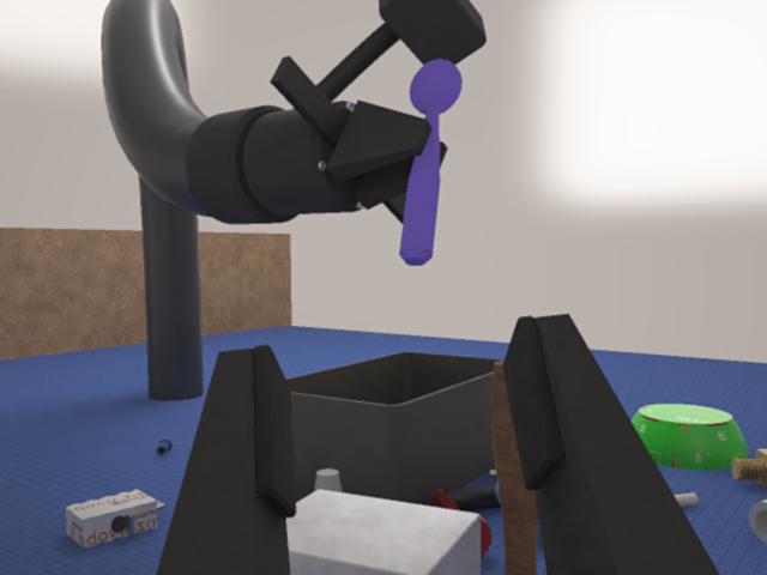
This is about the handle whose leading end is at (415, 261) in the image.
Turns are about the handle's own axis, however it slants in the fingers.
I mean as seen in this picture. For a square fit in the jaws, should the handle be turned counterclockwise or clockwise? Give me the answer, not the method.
Counterclockwise

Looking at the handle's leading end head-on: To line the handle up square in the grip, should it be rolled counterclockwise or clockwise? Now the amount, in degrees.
Counterclockwise, 22°

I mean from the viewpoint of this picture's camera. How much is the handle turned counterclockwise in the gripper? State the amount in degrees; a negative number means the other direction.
-22
